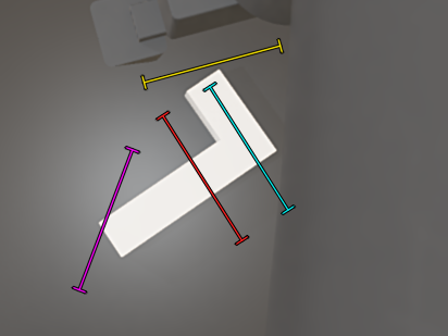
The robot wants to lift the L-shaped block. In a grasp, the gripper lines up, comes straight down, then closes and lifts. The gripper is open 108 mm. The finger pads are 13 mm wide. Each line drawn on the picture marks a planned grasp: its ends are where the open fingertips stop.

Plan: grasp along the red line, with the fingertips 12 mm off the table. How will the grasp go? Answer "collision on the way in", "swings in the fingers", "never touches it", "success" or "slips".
success
